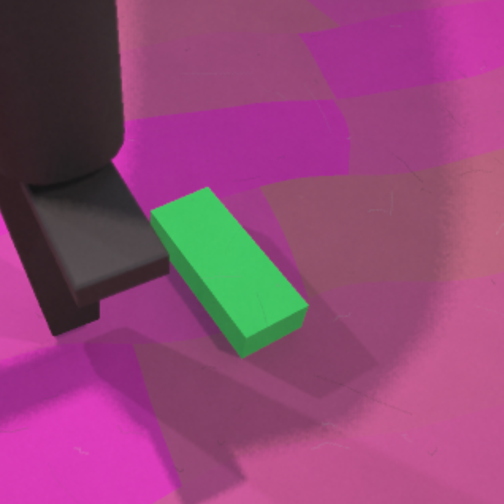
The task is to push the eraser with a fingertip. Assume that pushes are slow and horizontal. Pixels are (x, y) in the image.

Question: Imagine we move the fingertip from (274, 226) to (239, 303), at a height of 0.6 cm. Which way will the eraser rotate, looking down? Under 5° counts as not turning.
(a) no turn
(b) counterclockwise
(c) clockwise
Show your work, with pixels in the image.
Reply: In the image, it goes mostly down.
The center of mass is at (223, 267).
The push's line passes right of the center of mass.
Pushing down, right of the center of mass, turns it clockwise.
Answer: c
